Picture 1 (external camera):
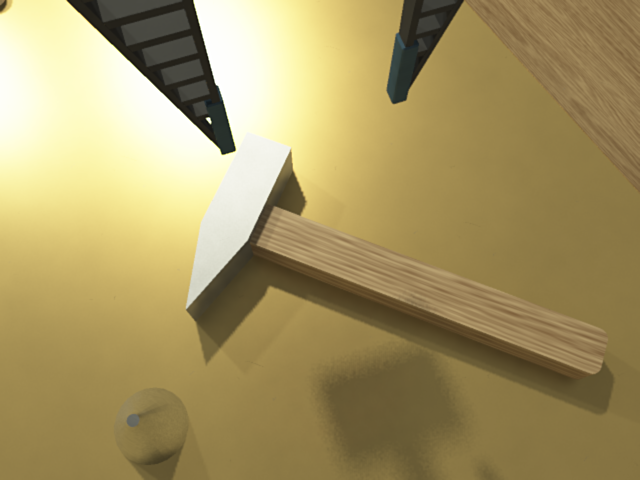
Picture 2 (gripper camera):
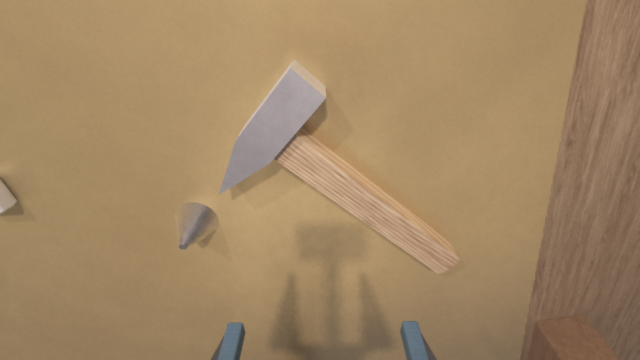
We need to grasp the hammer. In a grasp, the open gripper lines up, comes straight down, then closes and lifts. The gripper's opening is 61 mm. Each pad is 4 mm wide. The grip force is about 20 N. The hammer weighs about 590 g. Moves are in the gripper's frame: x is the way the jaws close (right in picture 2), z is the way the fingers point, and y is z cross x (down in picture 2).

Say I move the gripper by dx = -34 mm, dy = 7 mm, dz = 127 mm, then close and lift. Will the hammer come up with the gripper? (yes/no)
no

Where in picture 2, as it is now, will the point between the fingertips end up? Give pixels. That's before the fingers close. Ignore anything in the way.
(276, 174)
